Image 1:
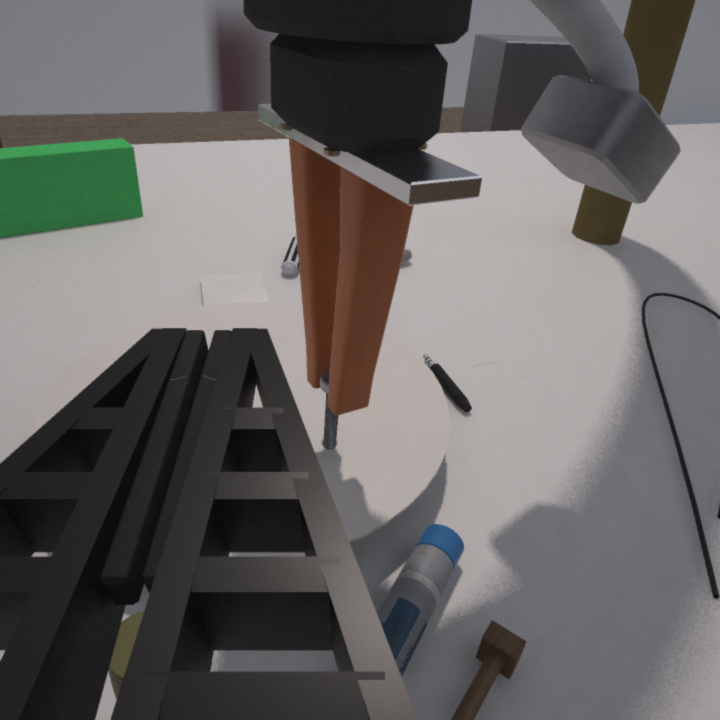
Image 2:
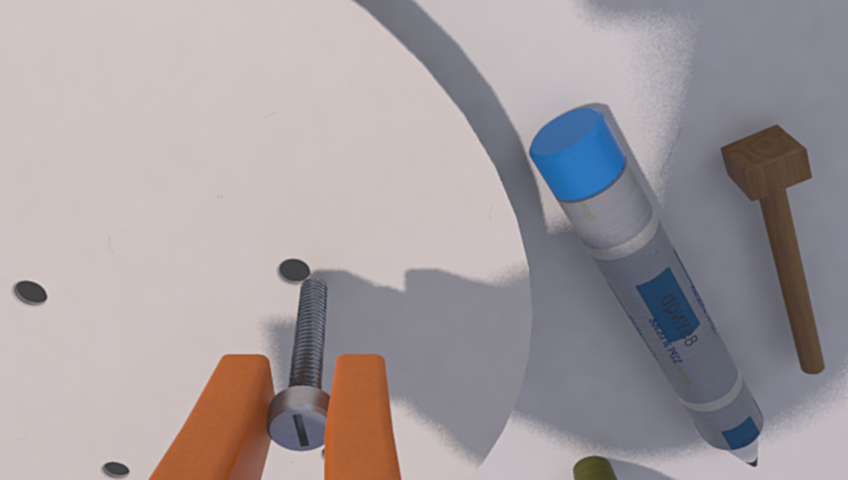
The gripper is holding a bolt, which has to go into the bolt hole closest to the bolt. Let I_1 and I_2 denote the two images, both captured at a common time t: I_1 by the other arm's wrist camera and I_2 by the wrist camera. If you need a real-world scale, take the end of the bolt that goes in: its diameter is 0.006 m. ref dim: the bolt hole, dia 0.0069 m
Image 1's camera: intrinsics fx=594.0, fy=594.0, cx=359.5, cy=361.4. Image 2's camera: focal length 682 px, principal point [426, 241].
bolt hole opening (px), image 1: [329, 442]
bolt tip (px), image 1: [329, 445]
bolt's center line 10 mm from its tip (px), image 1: [330, 429]
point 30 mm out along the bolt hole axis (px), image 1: [332, 389]
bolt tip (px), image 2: [314, 288]
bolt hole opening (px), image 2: [294, 272]
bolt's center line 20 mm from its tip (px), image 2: [308, 351]
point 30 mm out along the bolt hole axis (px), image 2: [271, 368]
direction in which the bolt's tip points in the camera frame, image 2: [-0.08, -0.54, 0.84]
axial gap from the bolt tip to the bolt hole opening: 2.6 mm
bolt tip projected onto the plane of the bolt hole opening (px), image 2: [315, 281]
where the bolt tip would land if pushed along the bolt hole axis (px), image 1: [329, 450]
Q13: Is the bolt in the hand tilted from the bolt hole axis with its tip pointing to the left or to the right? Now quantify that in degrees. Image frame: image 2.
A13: 3° left
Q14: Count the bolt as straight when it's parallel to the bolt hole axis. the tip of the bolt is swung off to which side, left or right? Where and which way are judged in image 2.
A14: left
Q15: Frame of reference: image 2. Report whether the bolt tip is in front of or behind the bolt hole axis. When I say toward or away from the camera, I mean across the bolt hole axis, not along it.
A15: behind
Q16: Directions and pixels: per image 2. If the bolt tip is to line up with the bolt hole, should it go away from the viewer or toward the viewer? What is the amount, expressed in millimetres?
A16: 1.0 mm toward
